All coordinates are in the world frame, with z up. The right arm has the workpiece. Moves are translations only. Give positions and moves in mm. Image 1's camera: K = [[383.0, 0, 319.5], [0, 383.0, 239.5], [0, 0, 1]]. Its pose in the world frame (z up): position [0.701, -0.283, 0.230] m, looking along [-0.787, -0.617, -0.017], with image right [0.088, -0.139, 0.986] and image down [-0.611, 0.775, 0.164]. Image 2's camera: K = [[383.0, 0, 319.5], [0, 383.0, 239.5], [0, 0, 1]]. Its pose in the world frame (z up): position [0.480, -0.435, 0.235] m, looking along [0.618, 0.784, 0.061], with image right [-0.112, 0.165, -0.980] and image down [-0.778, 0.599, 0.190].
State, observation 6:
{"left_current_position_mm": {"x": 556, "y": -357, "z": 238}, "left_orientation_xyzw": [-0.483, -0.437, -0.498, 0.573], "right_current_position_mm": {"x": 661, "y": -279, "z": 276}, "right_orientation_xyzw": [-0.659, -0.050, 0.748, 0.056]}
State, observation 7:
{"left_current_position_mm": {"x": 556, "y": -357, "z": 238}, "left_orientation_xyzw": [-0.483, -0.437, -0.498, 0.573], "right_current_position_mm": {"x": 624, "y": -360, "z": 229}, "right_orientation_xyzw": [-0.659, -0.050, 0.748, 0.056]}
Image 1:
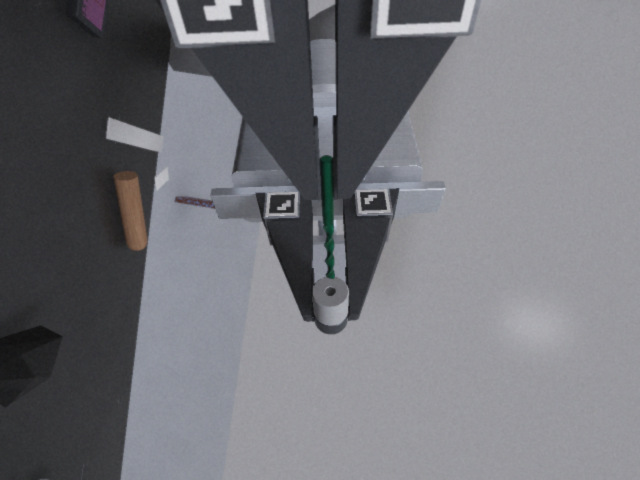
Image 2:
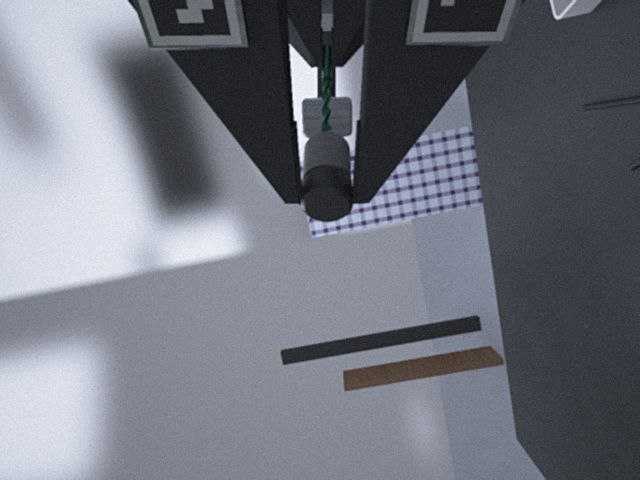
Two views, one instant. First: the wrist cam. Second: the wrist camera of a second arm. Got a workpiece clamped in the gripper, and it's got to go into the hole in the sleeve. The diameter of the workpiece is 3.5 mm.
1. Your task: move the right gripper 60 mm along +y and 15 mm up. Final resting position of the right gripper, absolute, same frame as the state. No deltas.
{"x": 624, "y": -300, "z": 244}

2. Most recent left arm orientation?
[-0.483, -0.437, -0.498, 0.573]

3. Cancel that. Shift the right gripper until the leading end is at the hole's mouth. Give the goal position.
{"x": 614, "y": -360, "z": 230}
